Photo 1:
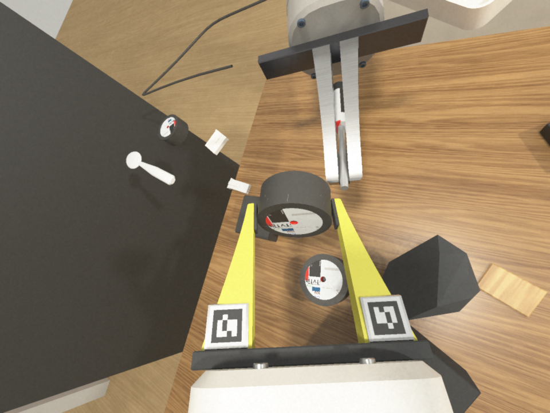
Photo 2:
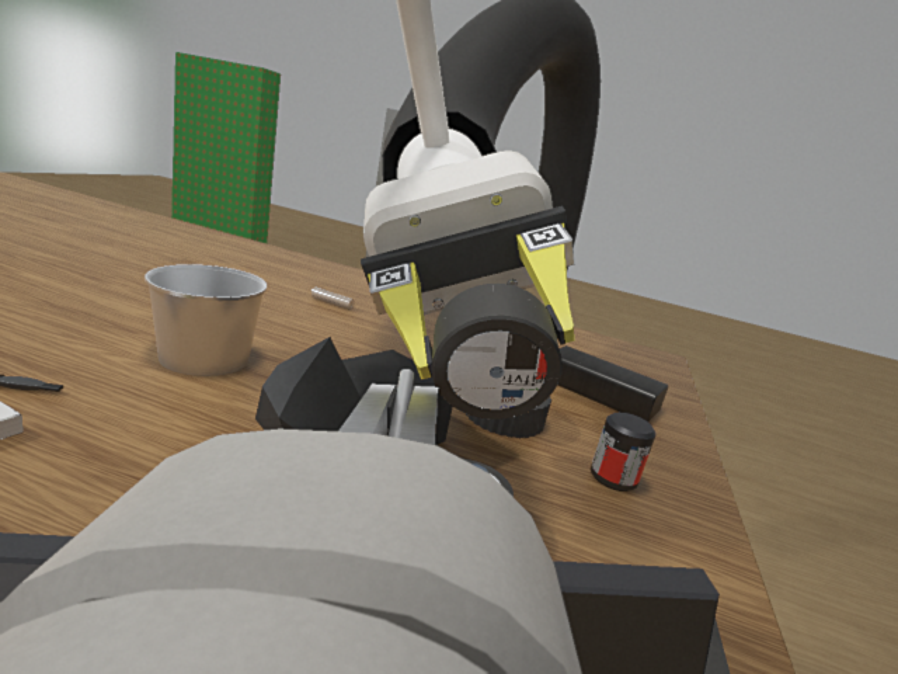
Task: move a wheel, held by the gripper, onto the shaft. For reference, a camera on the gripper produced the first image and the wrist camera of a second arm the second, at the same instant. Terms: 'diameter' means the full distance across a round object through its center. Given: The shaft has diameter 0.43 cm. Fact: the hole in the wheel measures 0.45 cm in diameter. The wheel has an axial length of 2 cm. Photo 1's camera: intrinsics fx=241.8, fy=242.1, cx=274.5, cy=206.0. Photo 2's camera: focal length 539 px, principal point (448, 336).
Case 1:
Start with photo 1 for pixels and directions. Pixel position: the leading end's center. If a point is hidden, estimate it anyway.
(295, 191)
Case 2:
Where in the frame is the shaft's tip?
(344, 188)
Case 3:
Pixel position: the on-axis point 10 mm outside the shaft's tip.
(345, 204)
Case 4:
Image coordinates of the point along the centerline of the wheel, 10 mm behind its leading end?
(294, 206)
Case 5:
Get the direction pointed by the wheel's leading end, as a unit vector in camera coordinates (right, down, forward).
[0.08, -0.86, 0.51]
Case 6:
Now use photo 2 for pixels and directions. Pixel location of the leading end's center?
(496, 372)
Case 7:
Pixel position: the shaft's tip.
(407, 374)
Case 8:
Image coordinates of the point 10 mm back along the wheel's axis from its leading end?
(495, 352)
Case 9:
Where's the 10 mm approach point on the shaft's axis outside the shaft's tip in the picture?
(410, 355)
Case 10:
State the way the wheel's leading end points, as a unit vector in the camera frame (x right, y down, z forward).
[-0.02, 0.56, -0.83]
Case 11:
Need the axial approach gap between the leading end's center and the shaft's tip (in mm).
1 mm
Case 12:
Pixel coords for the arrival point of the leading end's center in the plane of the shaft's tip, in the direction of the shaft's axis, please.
(497, 373)
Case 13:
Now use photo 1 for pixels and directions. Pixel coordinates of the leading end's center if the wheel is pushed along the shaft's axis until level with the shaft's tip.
(295, 190)
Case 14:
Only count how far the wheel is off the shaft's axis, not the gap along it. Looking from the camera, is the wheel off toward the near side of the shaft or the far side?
Far side
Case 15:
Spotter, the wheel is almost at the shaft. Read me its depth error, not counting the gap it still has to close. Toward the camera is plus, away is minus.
-2 mm
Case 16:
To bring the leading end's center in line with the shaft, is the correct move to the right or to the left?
Right
